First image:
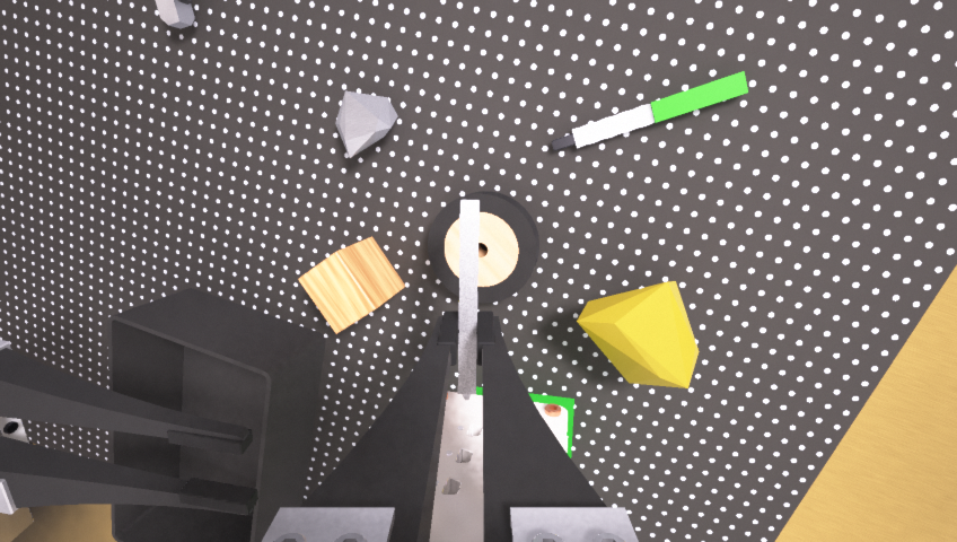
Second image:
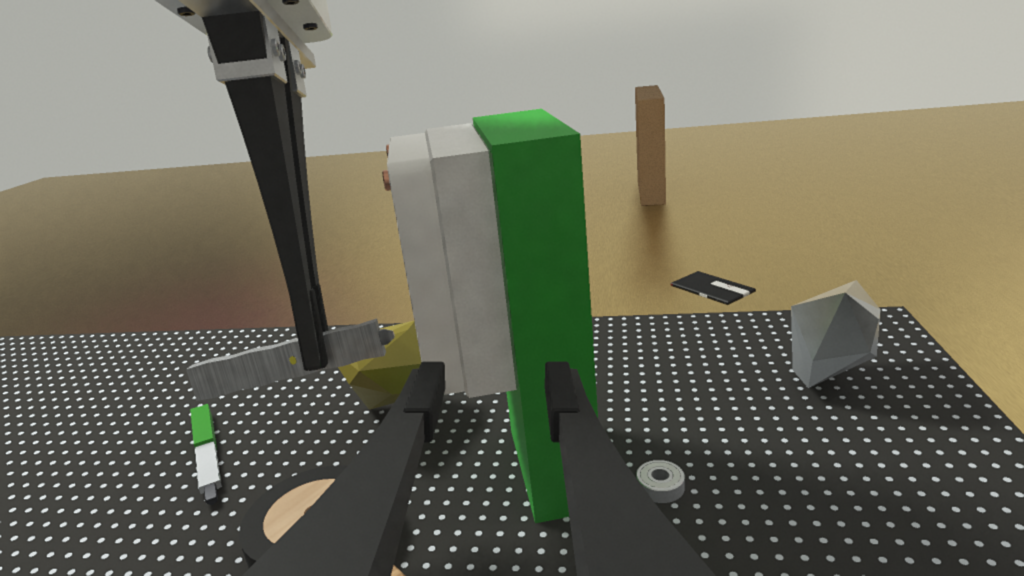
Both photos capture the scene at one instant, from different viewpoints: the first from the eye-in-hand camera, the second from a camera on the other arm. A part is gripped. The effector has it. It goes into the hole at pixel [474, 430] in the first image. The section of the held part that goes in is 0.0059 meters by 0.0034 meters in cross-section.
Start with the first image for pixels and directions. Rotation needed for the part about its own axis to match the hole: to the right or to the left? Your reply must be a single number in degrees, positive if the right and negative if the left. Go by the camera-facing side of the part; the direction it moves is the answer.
-13

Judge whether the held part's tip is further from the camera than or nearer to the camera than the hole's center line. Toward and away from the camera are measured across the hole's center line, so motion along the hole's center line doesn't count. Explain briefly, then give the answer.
The first image: tip at (467, 398), hole at (474, 430)
The second image: tip at (393, 333), hole at (416, 312)
Let g be the gap along the axis, d the offset away from the first image's camera, and s the offset to the right in the first image
s ≈ -2.7 mm
In the first image it looks 10.7 mm out along the axis: 0.82 g + 0.58 d + 0.01 s = 10.7
In the second image it looks 6.1 mm across the axis (down is positive): 0.99 d - 0.16 s = 6.1
Solving: g = 9.0 mm, d = 5.7 mm
=> Further

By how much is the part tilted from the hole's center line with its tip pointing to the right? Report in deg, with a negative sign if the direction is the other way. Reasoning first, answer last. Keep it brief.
Tip at (467, 398)
50 mm back along its center line: (469, 261)
If it were straight, that would be at (465, 264)
The difference has a component of 3.3 px to the right
At about 2.97 px/mm, that's 3.3 / 2.97 = 1.1 mm
Its rear end leans asin(1.1 / 50) = 1° that way, so its tip points to the left
=> -1

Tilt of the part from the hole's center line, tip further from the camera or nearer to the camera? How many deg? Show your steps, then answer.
Tip at (467, 398)
50 mm back along its center line: (469, 261)
If it were straight, that would be at (465, 264)
The difference has a component of 3.3 px further from the camera
At about 0.75 px/mm, that's 3.3 / 0.75 = 4.4 mm
Its rear end leans asin(4.4 / 50) = 5° that way, so its tip points nearer to the camera
=> Nearer, 5 degrees
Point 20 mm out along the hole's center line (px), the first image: (474, 379)
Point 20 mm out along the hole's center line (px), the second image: (360, 321)
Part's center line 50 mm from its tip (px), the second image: (253, 368)
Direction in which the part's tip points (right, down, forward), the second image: [0.97, -0.24, 0.06]
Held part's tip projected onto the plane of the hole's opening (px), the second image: (419, 329)
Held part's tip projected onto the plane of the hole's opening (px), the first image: (467, 420)

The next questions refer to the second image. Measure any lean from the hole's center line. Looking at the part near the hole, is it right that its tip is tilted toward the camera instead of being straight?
Yes

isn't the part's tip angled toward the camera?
yes

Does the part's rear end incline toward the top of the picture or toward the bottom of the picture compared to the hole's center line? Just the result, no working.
Down

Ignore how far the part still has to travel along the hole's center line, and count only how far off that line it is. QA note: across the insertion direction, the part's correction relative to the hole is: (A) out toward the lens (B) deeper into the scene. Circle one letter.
B

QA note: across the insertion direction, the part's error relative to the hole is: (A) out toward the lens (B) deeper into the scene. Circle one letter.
A
